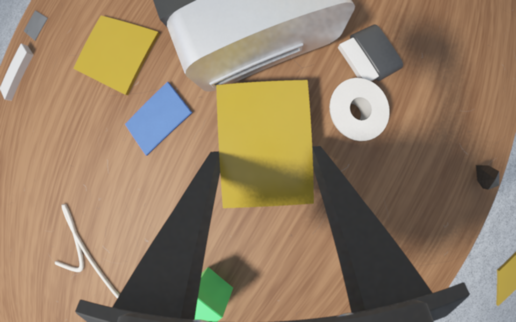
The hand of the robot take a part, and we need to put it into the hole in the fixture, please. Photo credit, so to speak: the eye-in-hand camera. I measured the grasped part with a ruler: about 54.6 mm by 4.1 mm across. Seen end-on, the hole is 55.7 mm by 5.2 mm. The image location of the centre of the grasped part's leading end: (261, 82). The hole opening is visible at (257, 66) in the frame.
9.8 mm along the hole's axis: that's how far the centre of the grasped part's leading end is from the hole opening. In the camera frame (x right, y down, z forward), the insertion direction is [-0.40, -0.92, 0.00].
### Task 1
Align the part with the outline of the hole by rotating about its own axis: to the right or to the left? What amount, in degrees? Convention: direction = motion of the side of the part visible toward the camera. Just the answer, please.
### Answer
left, 2.7°
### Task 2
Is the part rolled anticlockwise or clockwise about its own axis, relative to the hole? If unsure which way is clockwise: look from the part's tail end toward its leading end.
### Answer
clockwise
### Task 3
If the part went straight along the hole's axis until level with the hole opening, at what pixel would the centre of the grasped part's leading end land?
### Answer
(255, 68)
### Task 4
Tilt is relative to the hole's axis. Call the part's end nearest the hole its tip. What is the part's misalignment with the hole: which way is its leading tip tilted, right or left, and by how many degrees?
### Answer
Right, 20.7 degrees
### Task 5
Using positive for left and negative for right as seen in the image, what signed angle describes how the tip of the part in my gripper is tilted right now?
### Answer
-20.7°
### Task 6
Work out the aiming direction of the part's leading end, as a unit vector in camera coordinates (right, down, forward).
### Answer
[-0.05, -1.00, -0.04]
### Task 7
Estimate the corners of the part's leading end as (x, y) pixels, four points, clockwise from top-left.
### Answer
(216, 84), (307, 79), (306, 81), (217, 86)
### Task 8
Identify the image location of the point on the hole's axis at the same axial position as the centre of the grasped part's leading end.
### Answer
(264, 80)
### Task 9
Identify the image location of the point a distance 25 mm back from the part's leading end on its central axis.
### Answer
(264, 123)
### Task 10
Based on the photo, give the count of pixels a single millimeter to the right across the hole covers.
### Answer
1.7
